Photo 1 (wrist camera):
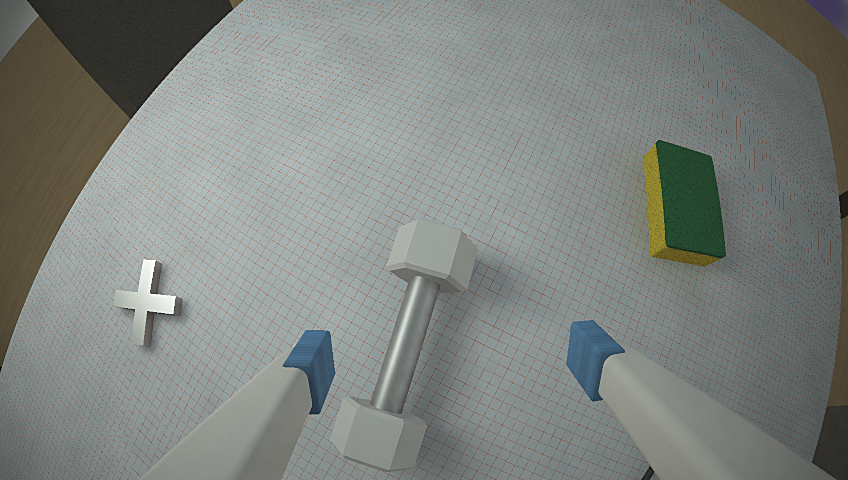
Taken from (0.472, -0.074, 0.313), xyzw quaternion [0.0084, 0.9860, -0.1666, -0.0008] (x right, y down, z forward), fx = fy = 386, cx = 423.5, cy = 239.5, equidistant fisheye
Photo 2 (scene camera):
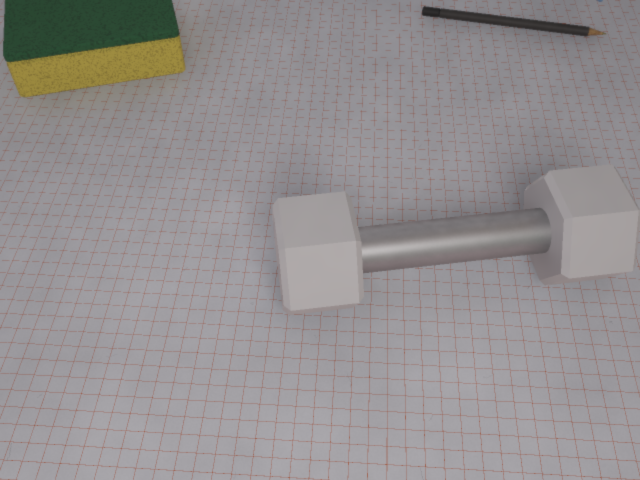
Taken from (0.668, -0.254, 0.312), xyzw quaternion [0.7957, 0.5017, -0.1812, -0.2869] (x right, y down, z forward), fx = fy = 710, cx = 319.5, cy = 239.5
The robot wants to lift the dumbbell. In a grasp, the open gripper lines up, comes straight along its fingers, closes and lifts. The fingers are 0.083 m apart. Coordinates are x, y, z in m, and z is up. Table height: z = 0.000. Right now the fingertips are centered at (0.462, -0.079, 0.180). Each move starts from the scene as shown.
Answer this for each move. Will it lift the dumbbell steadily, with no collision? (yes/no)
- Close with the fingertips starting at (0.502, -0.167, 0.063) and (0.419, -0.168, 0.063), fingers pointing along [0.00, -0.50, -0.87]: no
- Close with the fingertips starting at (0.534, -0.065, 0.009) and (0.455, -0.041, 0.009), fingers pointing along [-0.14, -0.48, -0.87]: no
